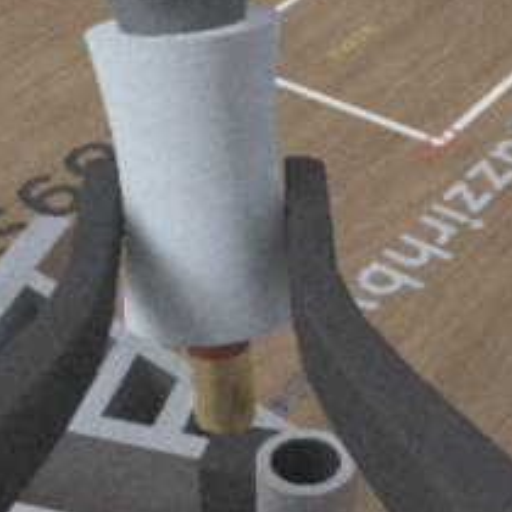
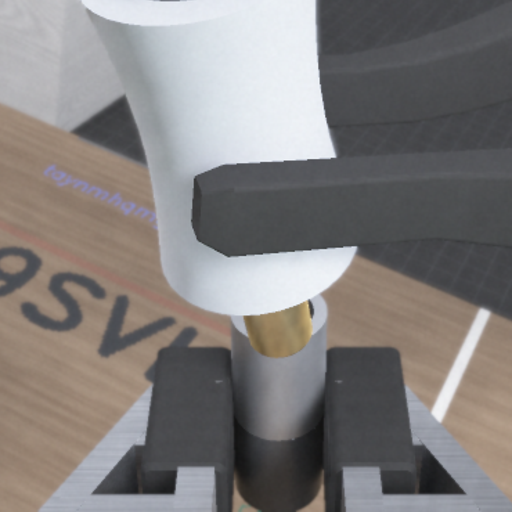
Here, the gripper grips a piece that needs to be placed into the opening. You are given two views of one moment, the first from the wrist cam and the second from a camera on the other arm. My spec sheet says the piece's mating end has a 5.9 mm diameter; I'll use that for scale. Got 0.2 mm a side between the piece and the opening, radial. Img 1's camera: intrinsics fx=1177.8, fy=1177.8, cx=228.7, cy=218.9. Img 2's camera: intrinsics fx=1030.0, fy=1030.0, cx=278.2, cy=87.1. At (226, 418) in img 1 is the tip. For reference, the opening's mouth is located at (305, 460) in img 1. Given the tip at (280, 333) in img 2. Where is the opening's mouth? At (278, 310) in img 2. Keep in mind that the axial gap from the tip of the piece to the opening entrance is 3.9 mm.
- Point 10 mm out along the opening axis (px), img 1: (304, 378)
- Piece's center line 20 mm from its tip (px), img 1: (205, 225)
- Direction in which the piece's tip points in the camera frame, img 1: [0.10, 0.94, 0.33]
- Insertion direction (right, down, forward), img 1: [0.04, 0.87, 0.49]
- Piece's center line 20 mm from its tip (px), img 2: (242, 165)
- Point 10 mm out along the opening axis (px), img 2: (278, 228)
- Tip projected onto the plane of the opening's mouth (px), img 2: (280, 366)
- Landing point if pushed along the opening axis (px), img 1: (228, 449)
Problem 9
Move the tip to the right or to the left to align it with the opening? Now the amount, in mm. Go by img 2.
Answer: 0 mm
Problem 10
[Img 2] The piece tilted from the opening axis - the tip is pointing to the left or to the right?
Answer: Right
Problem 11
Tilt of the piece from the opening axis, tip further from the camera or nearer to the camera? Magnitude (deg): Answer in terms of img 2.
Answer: 6° further
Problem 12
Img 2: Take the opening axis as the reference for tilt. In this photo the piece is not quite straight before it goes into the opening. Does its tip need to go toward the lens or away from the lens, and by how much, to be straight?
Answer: Toward the lens, 6°
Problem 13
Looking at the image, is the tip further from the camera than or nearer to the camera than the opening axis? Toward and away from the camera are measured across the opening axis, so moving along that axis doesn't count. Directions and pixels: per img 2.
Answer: Nearer
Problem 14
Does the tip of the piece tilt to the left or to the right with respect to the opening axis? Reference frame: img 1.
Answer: Right
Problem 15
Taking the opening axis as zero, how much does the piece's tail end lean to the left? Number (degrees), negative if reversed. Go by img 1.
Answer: 4
